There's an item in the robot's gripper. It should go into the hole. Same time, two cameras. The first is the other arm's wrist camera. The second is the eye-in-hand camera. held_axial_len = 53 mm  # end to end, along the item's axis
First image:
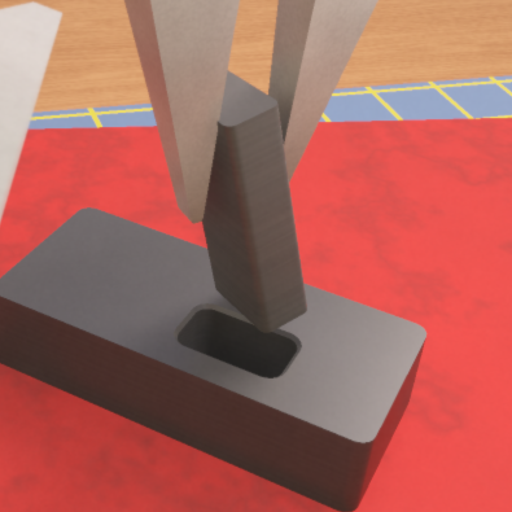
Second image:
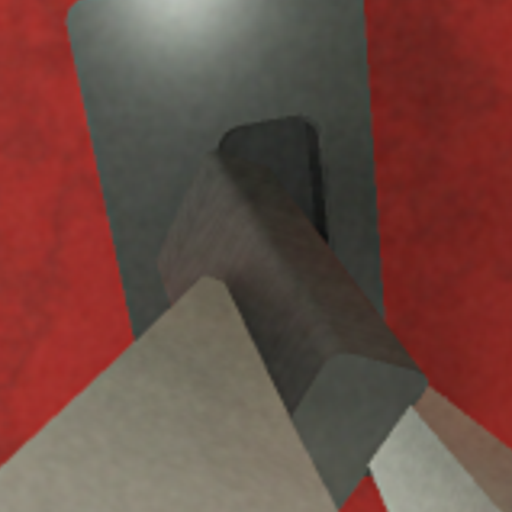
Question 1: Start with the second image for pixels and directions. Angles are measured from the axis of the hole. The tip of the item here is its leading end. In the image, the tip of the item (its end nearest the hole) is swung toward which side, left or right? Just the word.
left
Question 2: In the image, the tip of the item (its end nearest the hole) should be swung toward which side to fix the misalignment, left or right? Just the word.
right
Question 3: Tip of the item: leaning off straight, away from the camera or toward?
Toward
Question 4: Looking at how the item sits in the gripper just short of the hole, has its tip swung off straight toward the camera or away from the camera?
Its tip has swung 13° toward the camera.
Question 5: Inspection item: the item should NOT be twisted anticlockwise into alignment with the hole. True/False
False
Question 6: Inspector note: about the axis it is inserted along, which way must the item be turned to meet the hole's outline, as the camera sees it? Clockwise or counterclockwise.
counterclockwise
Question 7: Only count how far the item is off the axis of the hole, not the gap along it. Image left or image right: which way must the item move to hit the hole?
Image right
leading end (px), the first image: (260, 297)
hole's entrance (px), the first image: (237, 339)
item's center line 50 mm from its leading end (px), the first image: (227, 109)
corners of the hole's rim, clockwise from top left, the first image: (202, 302), (302, 340), (276, 379), (172, 338)
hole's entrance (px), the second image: (277, 202)
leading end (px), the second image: (213, 220)
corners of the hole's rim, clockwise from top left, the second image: (219, 135), (317, 116), (331, 265), (240, 279)
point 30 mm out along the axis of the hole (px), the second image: (303, 263)
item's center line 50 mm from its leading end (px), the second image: (320, 423)
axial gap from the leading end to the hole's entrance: 4.8 mm
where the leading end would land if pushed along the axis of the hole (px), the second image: (212, 211)
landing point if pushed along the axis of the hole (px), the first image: (257, 314)
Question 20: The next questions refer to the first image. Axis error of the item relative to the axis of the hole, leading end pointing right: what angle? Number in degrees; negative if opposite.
+14
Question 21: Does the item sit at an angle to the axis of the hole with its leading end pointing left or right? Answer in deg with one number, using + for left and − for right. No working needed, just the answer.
-14
